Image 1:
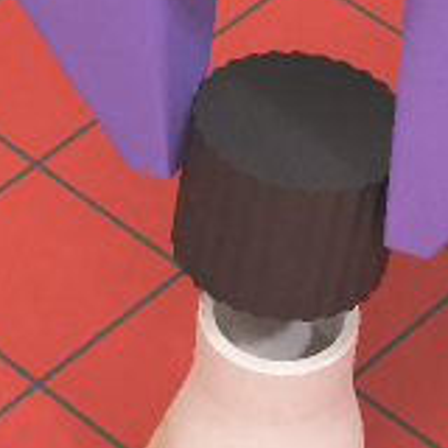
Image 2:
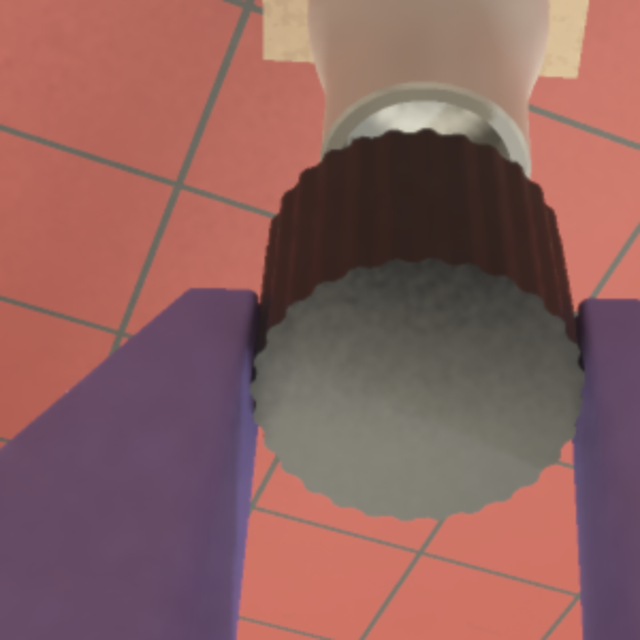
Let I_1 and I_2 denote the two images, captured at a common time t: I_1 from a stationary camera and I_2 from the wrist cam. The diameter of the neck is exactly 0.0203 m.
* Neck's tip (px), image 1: (279, 311)
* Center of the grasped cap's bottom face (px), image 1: (278, 248)
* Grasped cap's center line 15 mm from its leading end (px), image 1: (297, 153)
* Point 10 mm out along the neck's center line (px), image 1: (285, 257)
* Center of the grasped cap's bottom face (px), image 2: (414, 258)
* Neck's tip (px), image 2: (425, 172)
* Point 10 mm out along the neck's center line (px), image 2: (423, 240)
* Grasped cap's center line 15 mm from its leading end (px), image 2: (417, 359)
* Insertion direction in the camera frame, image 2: [0.01, -0.69, 0.73]
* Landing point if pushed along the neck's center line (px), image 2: (416, 177)
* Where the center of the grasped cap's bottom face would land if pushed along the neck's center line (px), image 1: (271, 312)

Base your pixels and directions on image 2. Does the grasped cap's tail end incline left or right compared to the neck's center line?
Right

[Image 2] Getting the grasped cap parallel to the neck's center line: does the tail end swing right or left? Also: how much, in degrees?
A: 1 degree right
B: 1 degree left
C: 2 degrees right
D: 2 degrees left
D

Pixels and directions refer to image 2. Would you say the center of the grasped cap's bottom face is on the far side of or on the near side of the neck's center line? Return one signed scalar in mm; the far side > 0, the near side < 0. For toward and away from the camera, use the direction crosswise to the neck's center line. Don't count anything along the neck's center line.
0.6

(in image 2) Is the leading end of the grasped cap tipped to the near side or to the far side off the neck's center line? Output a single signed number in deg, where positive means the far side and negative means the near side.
8

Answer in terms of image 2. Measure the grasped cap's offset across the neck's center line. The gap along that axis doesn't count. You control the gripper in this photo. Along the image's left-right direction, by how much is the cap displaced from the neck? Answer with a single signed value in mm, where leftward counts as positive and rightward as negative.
+0.8 mm

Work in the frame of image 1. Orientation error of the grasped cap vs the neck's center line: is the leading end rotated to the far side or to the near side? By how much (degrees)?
7 degrees to the near side
